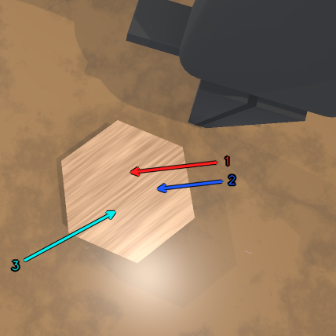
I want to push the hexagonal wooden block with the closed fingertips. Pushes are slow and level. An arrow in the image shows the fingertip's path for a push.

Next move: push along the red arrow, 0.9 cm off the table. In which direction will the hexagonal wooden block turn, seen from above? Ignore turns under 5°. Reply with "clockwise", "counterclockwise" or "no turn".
counterclockwise
